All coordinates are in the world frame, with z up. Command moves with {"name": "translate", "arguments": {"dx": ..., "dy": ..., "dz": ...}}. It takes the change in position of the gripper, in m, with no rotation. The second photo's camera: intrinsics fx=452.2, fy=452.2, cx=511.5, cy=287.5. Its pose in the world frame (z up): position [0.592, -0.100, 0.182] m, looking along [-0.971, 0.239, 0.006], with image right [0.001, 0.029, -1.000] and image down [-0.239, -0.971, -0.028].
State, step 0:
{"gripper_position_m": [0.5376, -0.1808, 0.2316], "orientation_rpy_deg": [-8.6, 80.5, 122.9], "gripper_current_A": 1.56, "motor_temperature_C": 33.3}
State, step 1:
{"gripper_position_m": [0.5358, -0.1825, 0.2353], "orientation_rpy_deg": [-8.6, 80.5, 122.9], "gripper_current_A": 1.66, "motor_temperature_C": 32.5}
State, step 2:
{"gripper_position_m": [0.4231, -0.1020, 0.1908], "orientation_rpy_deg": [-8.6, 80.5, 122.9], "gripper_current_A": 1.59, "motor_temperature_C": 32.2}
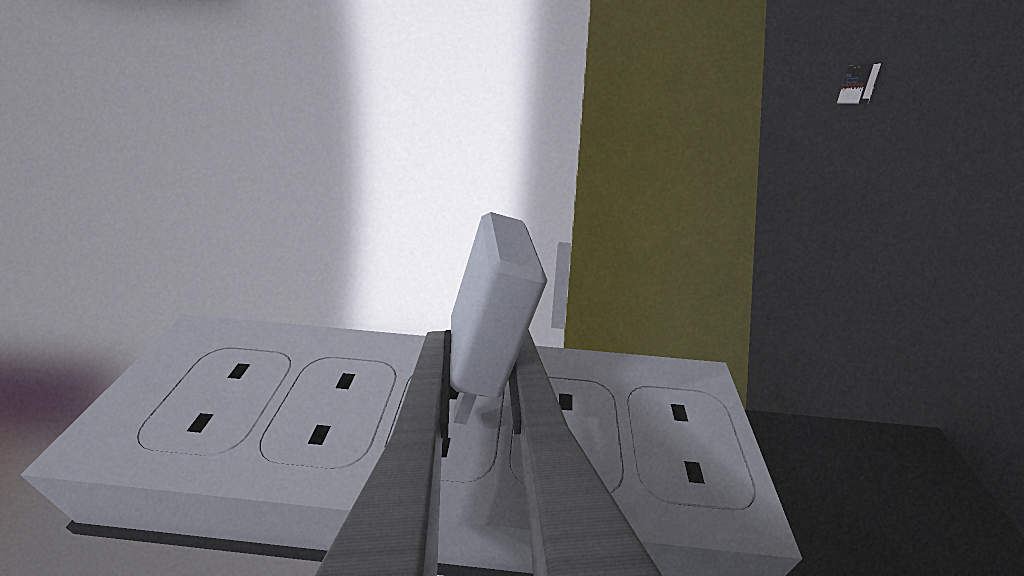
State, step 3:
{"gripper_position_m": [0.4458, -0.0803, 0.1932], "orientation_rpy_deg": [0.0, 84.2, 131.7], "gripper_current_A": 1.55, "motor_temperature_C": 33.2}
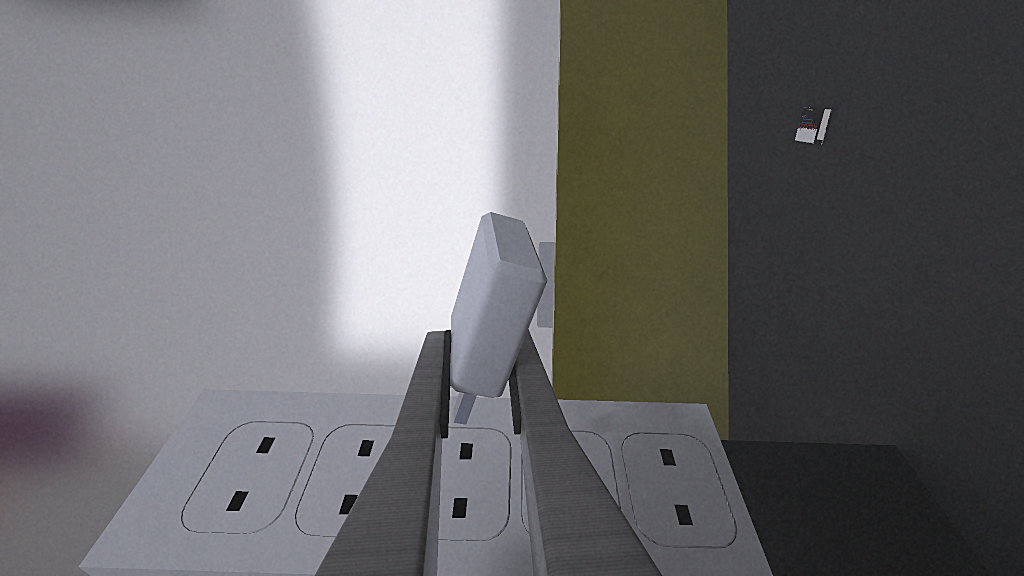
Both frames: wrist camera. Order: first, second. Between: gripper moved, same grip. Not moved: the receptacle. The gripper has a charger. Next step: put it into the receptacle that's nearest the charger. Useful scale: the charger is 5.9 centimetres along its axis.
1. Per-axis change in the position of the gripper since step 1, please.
[-0.0900, 0.1022, -0.0421]
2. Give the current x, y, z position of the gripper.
[0.4458, -0.0803, 0.1932]
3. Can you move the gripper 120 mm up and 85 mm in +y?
{"name": "translate", "arguments": {"dx": 0.0000, "dy": 0.0850, "dz": 0.1200}}
